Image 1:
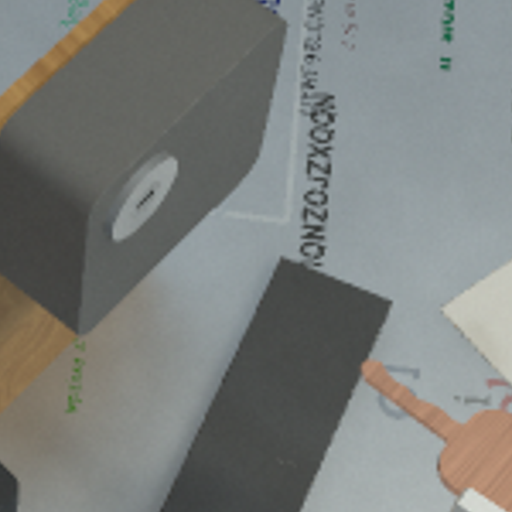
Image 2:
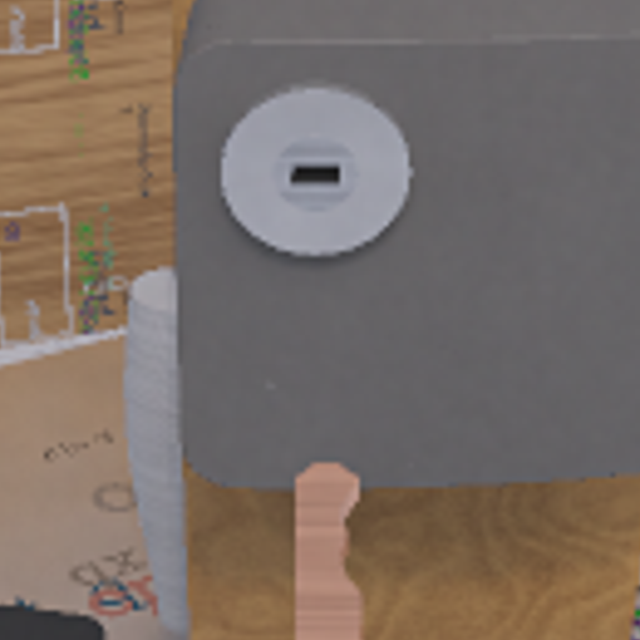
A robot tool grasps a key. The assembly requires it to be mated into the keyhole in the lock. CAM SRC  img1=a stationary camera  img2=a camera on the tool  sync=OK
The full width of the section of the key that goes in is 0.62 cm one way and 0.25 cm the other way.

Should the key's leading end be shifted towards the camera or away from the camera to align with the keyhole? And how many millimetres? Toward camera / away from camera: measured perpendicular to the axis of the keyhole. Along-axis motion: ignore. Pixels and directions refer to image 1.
0 mm

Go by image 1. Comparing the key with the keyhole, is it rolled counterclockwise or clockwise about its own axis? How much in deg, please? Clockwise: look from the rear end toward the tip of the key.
Unclear from this view: probably between 22° clockwise and 8° counterclockwise. I'd look again from closer, or from another side.

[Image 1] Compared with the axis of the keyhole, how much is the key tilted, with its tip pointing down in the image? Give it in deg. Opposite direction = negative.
0
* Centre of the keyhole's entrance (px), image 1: (145, 199)
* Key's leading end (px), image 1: (363, 364)
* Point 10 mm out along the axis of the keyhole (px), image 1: (173, 221)
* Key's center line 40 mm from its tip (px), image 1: (490, 459)
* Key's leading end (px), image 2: (326, 471)
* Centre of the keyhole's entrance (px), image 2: (315, 174)
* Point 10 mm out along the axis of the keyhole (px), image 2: (316, 204)
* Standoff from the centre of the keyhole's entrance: 74 mm
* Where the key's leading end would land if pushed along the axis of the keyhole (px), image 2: (316, 172)
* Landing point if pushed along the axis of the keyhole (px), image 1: (145, 198)
